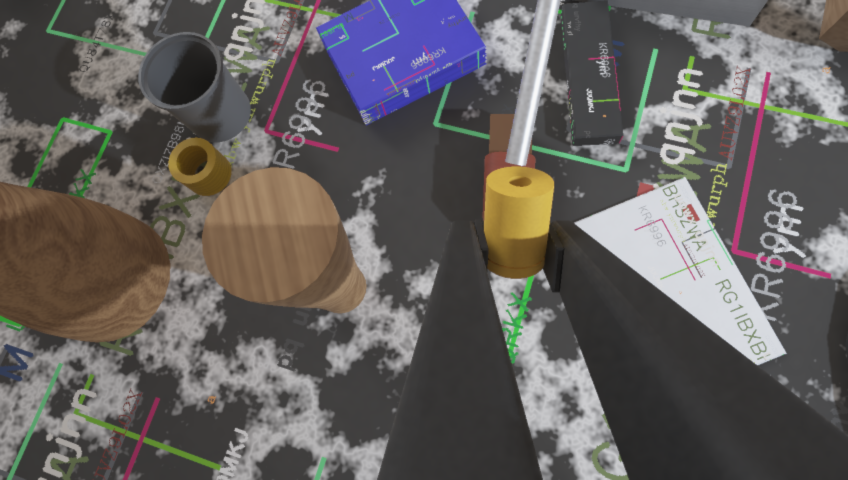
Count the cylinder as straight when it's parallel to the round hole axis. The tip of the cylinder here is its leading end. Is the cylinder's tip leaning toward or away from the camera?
It's leaning toward the camera.
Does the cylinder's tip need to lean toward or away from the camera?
It needs to lean away from the camera.
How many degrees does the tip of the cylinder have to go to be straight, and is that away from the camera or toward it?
20°, away from the camera
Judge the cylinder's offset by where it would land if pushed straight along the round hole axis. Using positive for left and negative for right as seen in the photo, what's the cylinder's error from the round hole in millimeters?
+1.5 mm
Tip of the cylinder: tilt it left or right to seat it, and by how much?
Right by 7°
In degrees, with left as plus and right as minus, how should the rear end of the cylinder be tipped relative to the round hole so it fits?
+7°
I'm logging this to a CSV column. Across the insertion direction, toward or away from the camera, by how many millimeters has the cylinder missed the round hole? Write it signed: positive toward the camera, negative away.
-4.1
